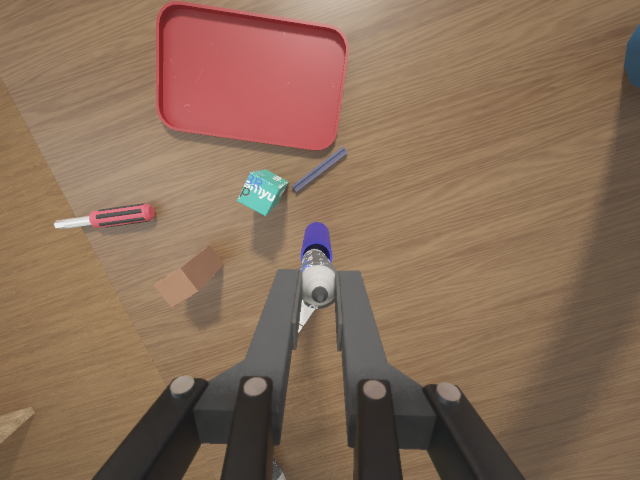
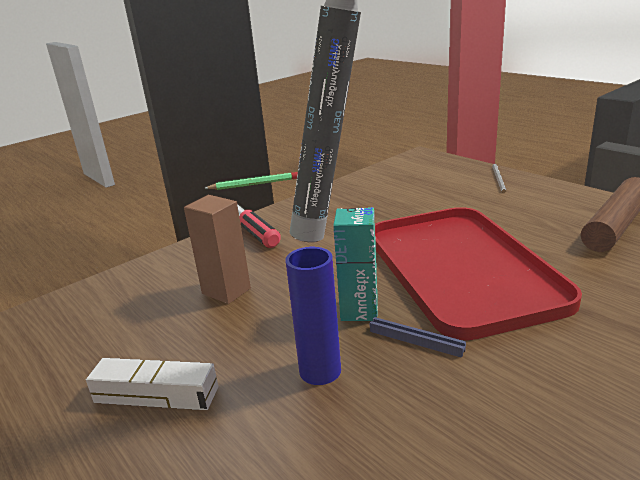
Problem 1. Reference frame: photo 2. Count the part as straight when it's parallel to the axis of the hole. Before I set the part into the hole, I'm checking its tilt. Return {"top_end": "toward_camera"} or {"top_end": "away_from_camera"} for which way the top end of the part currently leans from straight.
{"top_end": "away_from_camera"}
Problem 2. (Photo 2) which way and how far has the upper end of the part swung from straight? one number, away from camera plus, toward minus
+3°
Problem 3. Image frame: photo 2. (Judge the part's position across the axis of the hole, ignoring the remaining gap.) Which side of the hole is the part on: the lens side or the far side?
the far side
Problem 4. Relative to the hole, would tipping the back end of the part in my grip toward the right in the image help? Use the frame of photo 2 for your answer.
No
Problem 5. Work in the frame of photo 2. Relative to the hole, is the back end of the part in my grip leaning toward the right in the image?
Yes
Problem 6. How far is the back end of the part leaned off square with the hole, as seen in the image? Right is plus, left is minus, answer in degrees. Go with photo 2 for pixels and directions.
13°
